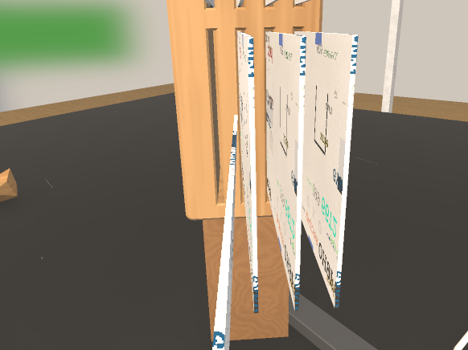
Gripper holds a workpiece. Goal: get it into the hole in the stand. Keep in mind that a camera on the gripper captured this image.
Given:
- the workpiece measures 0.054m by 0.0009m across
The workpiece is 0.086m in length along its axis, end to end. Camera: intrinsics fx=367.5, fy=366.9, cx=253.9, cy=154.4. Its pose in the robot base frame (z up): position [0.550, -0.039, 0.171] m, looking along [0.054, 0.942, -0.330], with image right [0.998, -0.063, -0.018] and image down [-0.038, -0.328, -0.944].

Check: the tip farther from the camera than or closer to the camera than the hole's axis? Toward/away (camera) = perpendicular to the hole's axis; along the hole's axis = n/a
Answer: Farther
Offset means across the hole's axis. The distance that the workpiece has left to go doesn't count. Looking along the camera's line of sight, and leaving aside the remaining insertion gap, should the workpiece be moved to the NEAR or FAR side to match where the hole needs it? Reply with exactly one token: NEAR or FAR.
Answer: NEAR
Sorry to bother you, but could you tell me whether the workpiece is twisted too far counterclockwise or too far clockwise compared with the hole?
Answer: Clockwise
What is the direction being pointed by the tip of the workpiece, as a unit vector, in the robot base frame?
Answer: [0.03, 1.00, 0.00]
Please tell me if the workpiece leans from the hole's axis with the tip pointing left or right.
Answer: Right
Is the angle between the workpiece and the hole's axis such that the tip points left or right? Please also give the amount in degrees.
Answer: Right, 2°
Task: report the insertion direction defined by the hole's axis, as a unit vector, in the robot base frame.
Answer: [0.00, 1.00, 0.00]
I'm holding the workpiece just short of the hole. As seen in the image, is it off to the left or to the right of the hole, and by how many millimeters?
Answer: To the right, 6 mm
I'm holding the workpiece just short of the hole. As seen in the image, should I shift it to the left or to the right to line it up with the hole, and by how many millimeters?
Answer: To the left, 6 mm
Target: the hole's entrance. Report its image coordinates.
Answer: (216, 124)
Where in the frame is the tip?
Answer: (233, 200)
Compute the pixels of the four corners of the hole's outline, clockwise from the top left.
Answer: (207, 31), (215, 30), (224, 203), (217, 203)
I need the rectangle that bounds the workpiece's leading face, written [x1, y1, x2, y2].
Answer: [229, 119, 237, 270]
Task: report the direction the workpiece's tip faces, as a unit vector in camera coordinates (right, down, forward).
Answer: [-0.03, -0.32, 0.95]
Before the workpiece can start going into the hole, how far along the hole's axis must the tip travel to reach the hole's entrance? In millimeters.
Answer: Can't tell exactly from nearly end-on: roughly 7 to 19 mm. A side view would help.
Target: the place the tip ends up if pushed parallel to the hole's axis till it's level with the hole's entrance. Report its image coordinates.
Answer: (233, 188)
